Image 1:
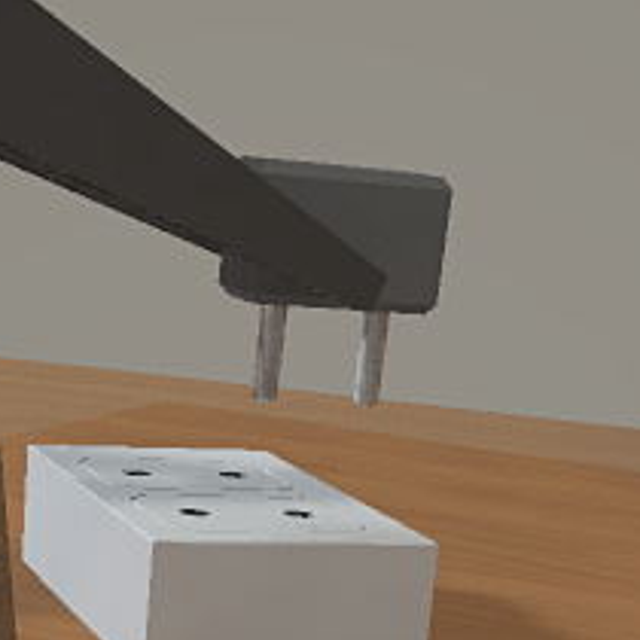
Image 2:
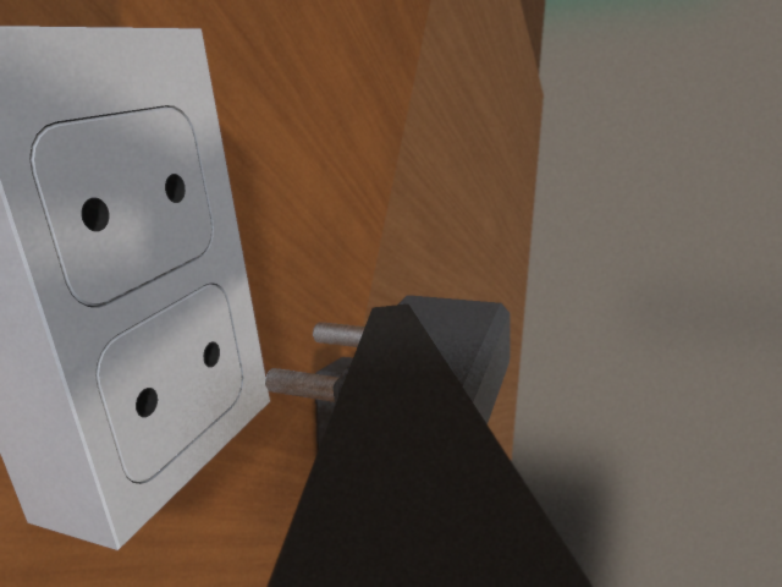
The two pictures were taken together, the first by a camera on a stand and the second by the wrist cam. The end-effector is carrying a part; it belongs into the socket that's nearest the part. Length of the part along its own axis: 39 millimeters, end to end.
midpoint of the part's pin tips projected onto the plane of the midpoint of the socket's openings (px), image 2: (215, 344)
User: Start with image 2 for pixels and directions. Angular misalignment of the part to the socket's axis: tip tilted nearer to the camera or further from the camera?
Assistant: nearer
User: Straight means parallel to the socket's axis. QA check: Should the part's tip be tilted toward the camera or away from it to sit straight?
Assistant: The tip should be tilted 1.6° away from the camera.
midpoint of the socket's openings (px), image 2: (181, 376)
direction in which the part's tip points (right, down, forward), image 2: [-0.93, -0.08, 0.37]
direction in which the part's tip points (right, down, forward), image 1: [-0.11, 0.95, 0.31]
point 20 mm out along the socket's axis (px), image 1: (256, 396)
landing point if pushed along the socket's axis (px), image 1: (304, 512)
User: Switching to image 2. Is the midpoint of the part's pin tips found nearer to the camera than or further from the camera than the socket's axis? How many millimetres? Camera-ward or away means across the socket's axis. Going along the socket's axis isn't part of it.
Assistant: further, 8.8 mm
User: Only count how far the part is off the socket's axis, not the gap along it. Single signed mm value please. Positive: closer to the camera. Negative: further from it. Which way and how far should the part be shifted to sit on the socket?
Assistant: 8.8
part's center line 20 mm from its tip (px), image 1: (329, 283)
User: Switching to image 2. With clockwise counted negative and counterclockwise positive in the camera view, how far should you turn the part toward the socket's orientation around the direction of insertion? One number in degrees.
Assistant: -2.2°
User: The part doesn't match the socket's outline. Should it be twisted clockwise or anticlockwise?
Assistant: clockwise
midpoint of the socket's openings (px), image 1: (246, 513)
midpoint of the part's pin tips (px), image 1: (315, 402)
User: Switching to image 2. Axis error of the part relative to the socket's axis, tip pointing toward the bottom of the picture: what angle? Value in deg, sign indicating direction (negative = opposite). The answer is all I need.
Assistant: -0.8
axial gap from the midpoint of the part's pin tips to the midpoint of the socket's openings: 19.2 mm
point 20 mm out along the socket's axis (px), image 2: (268, 389)
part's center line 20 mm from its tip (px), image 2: (389, 366)
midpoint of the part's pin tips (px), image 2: (294, 354)
